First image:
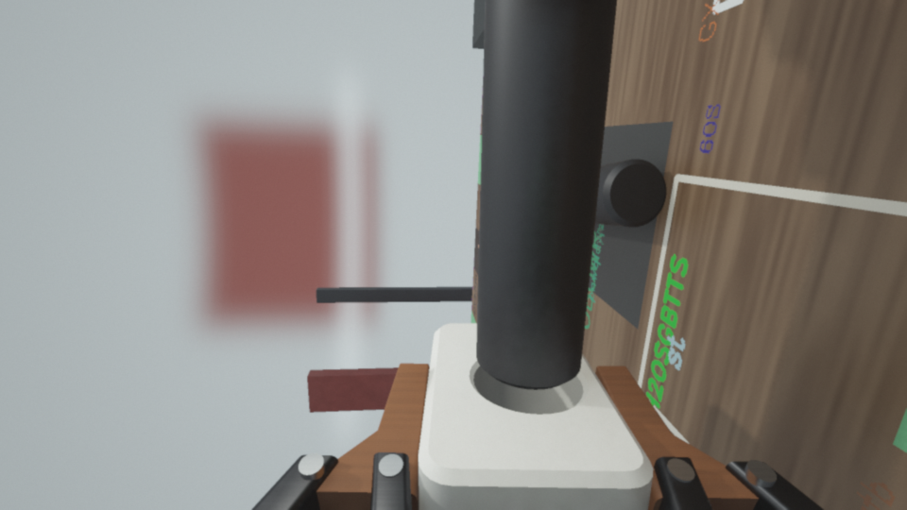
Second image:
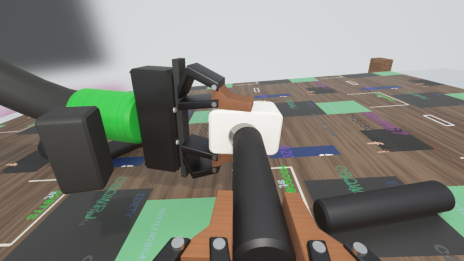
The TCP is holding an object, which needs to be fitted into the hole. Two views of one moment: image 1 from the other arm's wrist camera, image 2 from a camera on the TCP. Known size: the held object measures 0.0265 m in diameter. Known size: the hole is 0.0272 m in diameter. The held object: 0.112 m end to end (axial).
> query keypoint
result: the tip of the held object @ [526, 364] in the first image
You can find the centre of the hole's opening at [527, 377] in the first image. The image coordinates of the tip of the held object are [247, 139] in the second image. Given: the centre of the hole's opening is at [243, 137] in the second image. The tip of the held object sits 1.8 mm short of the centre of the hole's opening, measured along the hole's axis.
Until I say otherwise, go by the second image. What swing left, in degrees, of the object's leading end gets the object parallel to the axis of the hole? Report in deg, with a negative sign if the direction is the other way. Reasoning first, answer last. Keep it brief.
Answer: Leading end at [247, 139]
50 mm back along its center line: [251, 172]
If it were straight, that would be at [252, 172]
The difference has a component of 1.0 px left
At about 1.46 px/mm, that's 1.0 / 1.46 = 0.7 mm
Its rear end leans asin(0.7 / 50) = 1° that way, so its leading end points right
Final answer: +1
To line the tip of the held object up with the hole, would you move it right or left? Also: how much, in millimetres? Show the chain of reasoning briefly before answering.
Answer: Leading end at [247, 139], hole at [243, 137]
Gap along the axis ≈ 1.8 mm
Pushed straight in, it lands at [247, 138]
Its miss has a component of 3.5 px right
Scale that way ≈ 1.09 px/mm
Offset = 3.5 / 1.09 = 3.2 mm
Final answer: left, 3.2 mm
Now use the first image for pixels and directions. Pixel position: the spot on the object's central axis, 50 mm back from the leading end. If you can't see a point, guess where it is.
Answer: [538, 168]
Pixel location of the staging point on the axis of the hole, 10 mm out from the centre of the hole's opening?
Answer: [529, 340]
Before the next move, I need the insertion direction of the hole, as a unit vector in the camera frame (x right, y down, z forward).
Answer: [-0.01, 0.97, 0.23]
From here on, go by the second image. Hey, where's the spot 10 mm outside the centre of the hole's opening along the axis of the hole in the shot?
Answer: [244, 142]
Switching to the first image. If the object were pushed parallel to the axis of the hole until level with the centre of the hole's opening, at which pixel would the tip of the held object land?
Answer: [526, 370]
